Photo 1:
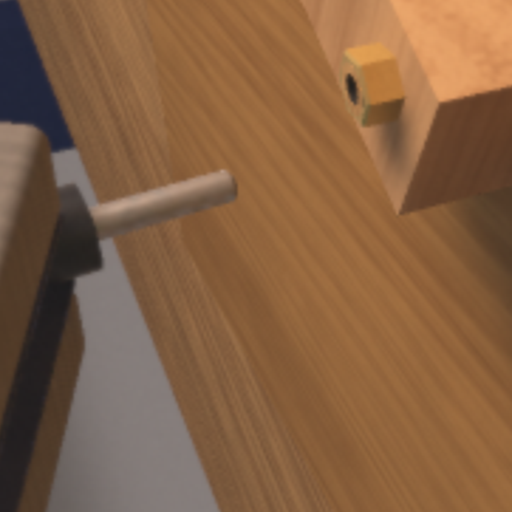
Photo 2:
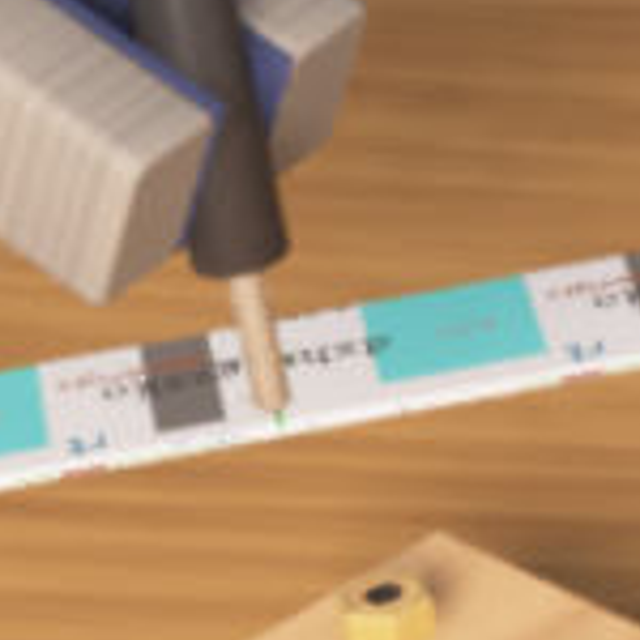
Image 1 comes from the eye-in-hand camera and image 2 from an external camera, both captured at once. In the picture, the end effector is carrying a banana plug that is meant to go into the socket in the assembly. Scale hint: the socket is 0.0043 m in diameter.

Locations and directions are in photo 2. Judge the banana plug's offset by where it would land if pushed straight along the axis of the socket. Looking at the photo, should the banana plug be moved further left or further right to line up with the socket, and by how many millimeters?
Further right, 8 mm

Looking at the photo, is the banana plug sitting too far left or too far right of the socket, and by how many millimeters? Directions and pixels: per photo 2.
Too far left, 8 mm

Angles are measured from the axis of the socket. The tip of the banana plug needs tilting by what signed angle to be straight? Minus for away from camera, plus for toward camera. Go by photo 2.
-2°

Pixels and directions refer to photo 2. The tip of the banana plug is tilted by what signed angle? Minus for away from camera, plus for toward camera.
+2°

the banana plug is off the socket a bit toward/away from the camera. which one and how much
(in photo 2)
away, 7 mm

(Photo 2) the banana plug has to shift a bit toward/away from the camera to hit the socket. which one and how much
toward, 7 mm

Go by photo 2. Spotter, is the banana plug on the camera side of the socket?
No

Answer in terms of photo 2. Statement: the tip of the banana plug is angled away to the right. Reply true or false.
true
